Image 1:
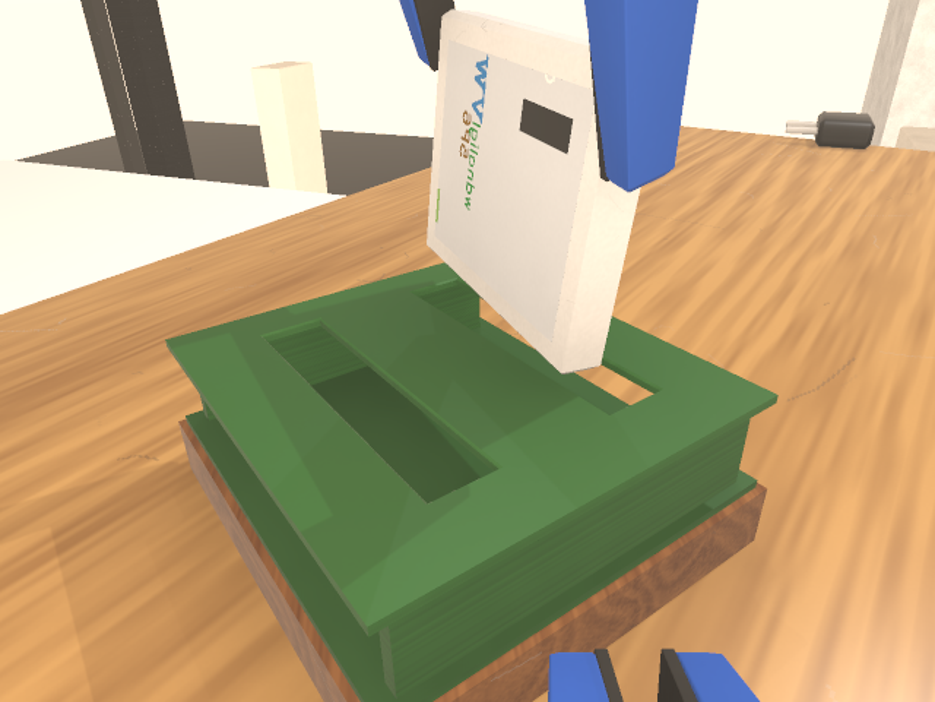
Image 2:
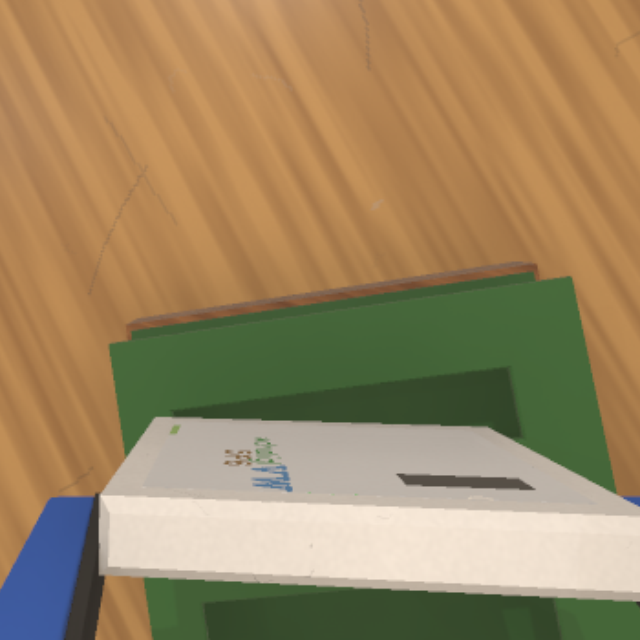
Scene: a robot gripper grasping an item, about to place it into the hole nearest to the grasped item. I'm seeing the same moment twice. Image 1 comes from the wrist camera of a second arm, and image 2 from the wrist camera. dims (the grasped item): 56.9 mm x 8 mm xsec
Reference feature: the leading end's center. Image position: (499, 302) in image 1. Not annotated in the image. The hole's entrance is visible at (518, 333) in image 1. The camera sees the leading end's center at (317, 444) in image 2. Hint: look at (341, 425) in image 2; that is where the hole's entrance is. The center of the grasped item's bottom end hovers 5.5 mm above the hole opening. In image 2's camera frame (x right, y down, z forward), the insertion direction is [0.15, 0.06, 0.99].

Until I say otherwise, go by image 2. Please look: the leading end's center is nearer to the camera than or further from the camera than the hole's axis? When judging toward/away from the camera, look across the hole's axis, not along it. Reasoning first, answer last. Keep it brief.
Image 2: leading end at (317, 444), hole at (341, 425)
Image 1: leading end at (499, 302), hole at (518, 333)
Let g be the gap along the axis, d the offset away from image 2's camera, and s the offset to the right in image 2
s ≈ -4.8 mm
In image 2 it looks 2.1 mm out along the axis: 0.27 g + 0.96 d + 0.07 s = 2.1
In image 1 it looks 6.1 mm out along the axis: 0.89 g - 0.31 d - 0.34 s = 6.1
Solving: g = 5.4 mm, d = 1.0 mm
So: further

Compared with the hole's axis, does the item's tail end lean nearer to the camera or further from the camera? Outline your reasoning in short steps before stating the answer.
If it were straight, the item would be seen about 17° from end-on
It's seen about 13° from end-on
Its tail end leans 17 - 13 = 4° nearer to the camera, so its leading end points further from the camera
So: nearer

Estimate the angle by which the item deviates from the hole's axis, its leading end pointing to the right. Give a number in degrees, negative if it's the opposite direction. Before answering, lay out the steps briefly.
Leading end at (317, 444)
30 mm back along its center line: (344, 494)
If it were straight, that would be at (327, 514)
The difference has a component of 20.4 px to the right
At about 7.76 px/mm, that's 20.4 / 7.76 = 2.6 mm
Its tail end leans asin(2.6 / 30) = 5° that way, so its leading end points to the left
So: -5

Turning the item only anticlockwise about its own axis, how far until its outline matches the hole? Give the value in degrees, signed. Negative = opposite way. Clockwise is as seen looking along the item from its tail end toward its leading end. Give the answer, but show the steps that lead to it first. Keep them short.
Across its leading end, its midline runs from (163, 438) to (477, 449)
Matched to the hole, that would run from (165, 465) to (473, 421)
So it's rolled about 10° clockwise
So: +10

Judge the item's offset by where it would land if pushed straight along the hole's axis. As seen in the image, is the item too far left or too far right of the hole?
Too far left

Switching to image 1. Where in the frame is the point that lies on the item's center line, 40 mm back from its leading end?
(527, 91)

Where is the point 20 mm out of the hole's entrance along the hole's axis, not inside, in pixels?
(521, 237)

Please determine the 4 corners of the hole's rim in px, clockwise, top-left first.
(411, 291), (456, 278), (660, 388), (609, 413)

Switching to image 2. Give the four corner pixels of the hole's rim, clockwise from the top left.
(171, 411), (509, 368), (524, 439), (182, 479)

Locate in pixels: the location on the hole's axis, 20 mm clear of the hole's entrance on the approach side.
(351, 461)

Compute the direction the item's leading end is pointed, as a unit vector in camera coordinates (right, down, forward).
[0.07, 0.14, 0.99]

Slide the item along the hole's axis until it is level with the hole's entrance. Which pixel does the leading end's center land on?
(316, 434)

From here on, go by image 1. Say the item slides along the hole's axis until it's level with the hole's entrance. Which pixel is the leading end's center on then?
(499, 326)

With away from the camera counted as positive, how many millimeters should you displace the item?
-2.9 mm

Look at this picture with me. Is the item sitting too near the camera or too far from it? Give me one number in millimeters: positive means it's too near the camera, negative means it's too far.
-2.9 mm
